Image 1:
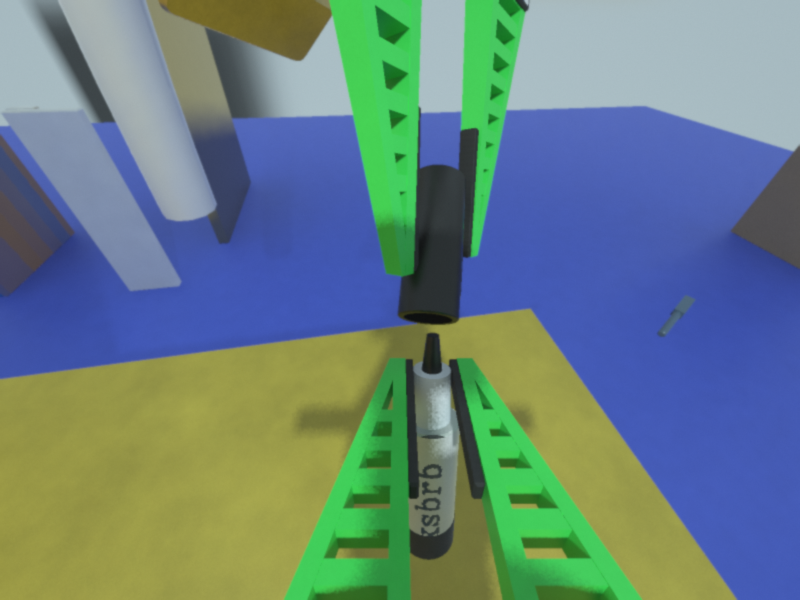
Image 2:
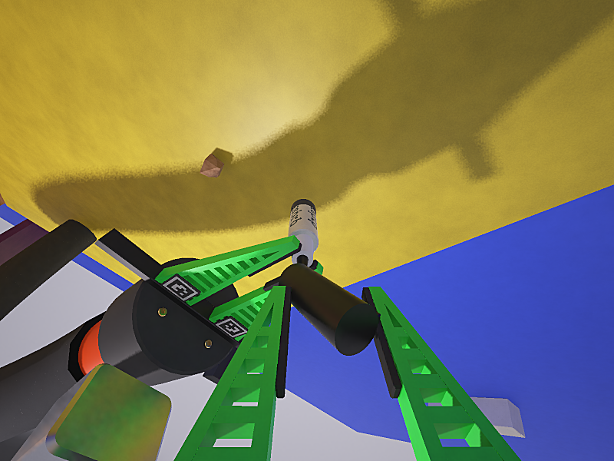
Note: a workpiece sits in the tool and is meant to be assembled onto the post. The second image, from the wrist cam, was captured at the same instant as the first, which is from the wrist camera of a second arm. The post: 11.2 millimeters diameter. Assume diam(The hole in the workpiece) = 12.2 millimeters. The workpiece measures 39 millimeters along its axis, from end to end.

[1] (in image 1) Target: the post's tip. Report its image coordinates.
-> (432, 334)

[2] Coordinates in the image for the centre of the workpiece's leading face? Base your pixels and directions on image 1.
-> (427, 318)

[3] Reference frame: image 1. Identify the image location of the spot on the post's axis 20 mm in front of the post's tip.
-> (435, 258)

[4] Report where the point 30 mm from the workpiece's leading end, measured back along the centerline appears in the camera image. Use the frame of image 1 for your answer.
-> (436, 211)

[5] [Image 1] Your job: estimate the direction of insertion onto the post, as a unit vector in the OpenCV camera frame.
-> [0.00, 0.96, 0.29]

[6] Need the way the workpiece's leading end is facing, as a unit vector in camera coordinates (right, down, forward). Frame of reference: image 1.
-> [-0.10, 0.96, -0.26]

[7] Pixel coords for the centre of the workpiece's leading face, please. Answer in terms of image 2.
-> (295, 280)

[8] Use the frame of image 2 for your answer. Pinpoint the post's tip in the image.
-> (302, 272)

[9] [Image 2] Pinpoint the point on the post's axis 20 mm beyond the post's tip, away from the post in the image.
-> (301, 307)

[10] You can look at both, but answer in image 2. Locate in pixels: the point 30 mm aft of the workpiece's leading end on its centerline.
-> (338, 314)

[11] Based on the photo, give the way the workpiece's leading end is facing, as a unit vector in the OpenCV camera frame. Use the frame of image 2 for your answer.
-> [-0.48, -0.17, 0.86]

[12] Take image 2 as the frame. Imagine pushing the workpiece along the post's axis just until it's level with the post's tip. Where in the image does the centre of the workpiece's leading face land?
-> (295, 273)

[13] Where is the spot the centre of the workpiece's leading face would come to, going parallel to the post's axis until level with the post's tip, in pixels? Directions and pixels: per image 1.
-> (427, 338)

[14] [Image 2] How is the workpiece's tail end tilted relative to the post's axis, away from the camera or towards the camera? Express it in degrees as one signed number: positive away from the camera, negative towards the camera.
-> -18

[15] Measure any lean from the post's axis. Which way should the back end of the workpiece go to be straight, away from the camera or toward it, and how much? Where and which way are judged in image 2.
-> Away from the camera, 18 degrees.

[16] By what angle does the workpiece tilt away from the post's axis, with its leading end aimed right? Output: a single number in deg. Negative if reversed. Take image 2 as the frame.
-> -28

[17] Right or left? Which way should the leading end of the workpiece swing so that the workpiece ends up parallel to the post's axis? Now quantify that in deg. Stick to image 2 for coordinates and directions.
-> right, 28 degrees

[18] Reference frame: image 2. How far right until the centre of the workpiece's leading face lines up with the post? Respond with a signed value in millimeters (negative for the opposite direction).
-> 3
